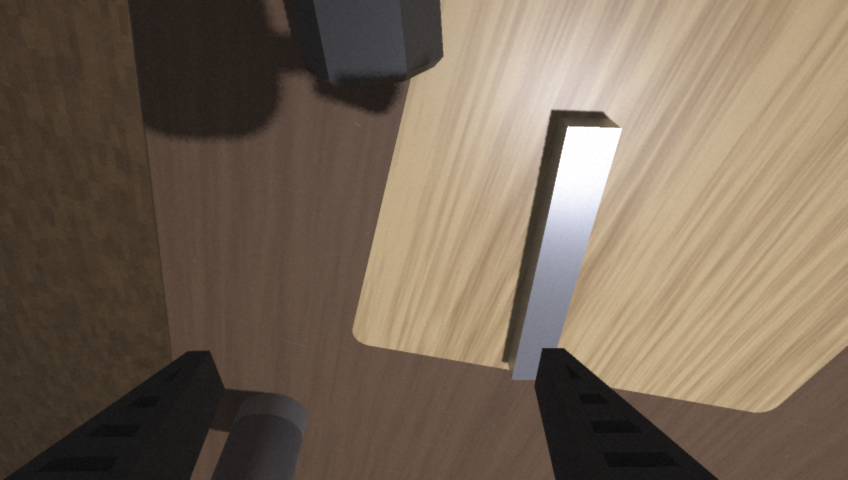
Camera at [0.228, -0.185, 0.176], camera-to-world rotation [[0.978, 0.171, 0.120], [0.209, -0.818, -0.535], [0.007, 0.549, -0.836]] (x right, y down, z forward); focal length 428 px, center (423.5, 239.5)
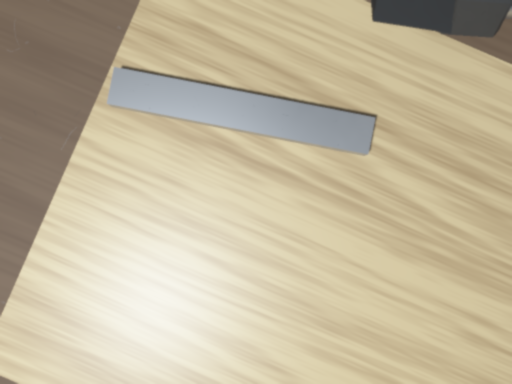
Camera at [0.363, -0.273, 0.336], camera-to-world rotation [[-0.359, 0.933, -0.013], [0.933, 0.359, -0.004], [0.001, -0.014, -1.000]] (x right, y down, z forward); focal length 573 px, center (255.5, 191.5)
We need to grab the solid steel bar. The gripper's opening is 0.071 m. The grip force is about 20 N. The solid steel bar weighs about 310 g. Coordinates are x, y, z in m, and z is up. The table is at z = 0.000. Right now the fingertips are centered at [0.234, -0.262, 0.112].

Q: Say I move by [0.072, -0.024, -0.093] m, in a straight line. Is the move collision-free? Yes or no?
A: Yes
